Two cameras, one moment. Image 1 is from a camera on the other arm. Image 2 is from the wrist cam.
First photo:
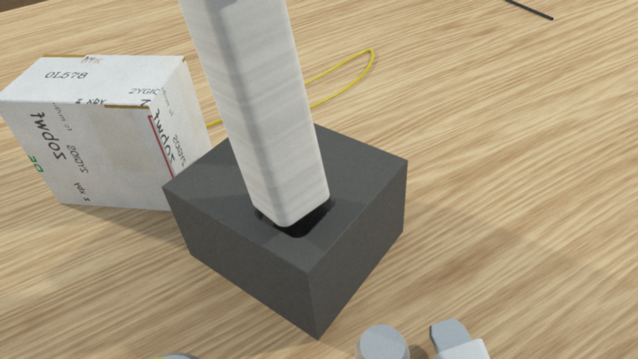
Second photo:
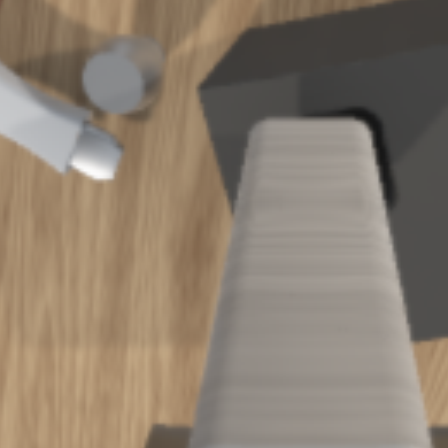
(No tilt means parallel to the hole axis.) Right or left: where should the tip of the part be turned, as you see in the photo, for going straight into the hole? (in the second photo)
right
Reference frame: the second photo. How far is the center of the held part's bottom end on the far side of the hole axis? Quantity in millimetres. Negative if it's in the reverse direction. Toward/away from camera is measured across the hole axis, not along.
-2.1
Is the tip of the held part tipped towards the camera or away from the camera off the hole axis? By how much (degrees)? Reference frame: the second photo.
4° away
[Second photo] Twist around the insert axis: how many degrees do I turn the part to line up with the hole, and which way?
13°, counterclockwise
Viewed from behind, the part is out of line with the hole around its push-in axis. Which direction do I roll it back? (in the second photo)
Counterclockwise
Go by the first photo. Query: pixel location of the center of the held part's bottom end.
(291, 200)
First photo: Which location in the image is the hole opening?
(295, 207)
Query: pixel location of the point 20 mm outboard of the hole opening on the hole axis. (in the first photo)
(289, 172)
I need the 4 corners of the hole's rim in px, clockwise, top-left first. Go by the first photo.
(251, 213), (290, 177), (337, 200), (299, 240)
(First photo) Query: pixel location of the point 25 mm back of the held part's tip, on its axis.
(276, 150)
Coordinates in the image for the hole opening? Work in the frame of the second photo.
(329, 168)
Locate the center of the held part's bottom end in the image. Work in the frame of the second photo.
(310, 171)
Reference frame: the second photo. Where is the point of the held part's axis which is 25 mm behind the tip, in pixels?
(310, 226)
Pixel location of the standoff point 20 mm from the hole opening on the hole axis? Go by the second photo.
(317, 210)
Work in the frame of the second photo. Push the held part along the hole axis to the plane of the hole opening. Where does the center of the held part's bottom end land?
(315, 155)
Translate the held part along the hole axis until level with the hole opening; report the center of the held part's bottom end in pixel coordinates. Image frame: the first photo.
(293, 214)
